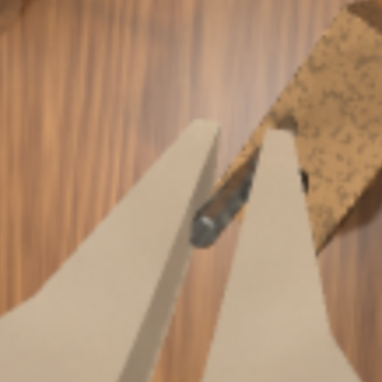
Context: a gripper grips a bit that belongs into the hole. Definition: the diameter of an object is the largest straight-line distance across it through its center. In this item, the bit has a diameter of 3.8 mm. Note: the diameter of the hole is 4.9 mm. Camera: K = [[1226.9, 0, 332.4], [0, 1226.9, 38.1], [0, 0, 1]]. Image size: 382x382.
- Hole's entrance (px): (293,182)
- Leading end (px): (292,125)
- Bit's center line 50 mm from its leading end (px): (211,221)
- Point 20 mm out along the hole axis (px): (258,210)
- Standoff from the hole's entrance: 0.3 mm
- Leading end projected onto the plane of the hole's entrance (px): (292,125)
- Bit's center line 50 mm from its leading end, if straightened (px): (184,190)

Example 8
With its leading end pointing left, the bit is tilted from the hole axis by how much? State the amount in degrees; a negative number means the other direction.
+4

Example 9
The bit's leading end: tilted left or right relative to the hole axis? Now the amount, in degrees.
Left, 4°

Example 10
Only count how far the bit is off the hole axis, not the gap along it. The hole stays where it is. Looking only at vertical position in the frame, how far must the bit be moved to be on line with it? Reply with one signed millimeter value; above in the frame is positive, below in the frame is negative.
-9.3 mm

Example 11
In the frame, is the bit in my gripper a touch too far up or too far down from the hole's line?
up

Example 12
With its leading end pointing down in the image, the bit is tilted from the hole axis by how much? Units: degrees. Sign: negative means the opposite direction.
-4

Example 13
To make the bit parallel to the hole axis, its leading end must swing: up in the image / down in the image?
Down
